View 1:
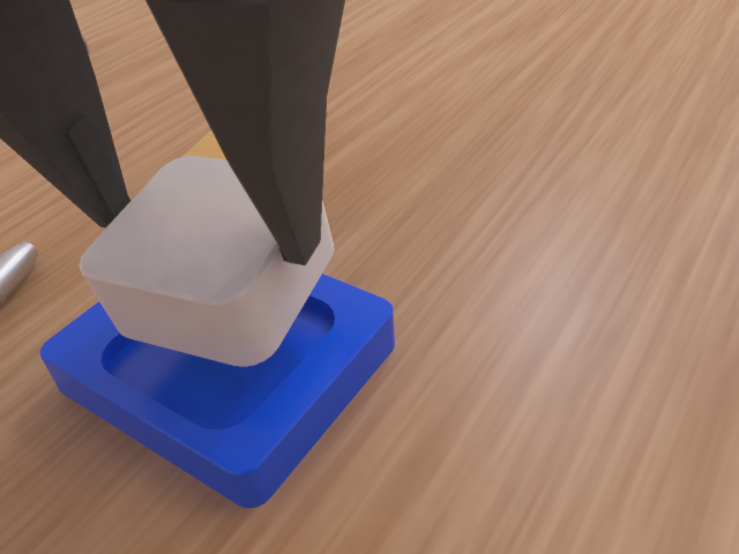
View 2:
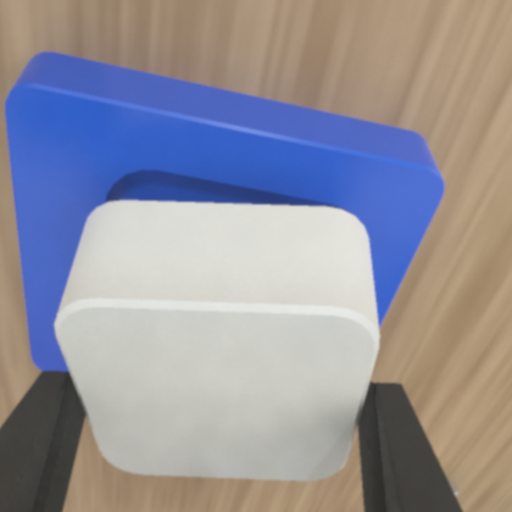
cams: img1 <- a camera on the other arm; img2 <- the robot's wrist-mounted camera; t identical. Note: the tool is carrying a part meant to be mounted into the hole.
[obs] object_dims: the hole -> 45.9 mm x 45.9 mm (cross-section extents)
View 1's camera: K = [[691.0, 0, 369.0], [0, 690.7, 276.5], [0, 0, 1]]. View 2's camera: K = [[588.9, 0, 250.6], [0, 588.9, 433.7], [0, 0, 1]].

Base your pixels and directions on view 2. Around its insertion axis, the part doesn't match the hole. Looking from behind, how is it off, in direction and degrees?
Counter-clockwise by 11°

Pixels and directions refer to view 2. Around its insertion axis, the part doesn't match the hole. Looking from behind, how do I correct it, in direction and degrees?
Clockwise by 11°

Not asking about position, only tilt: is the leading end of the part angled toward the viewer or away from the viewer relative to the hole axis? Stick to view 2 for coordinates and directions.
Toward

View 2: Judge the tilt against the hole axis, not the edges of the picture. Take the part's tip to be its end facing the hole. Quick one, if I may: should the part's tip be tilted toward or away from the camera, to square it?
Away

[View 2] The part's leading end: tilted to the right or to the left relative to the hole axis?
Right

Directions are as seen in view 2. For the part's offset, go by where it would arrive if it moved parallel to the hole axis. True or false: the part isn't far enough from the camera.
True

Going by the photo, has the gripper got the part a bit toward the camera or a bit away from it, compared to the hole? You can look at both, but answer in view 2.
A bit toward the camera, 6 mm.
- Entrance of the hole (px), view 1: (220, 335)
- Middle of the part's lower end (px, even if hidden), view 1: (228, 285)
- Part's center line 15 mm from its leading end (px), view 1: (209, 240)
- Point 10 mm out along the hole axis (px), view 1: (211, 306)
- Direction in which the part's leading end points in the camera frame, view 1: [0.15, 0.69, 0.71]
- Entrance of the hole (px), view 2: (223, 298)
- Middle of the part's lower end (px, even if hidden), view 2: (228, 310)
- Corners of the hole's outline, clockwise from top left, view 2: (104, 159), (377, 212), (304, 394), (101, 366)
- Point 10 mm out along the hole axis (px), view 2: (222, 332)
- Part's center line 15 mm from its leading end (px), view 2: (222, 377)
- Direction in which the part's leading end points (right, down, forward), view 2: [0.04, -0.83, 0.56]
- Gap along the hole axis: 12 mm
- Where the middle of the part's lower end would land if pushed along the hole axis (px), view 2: (229, 270)
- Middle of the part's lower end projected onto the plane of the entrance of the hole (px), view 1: (237, 319)

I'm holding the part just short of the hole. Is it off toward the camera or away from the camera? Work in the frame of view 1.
It's off away from the camera.

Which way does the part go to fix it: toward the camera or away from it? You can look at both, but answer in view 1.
Toward the camera, 4 mm.

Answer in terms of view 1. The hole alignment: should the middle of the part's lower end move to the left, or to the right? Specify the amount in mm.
Left, 5 mm
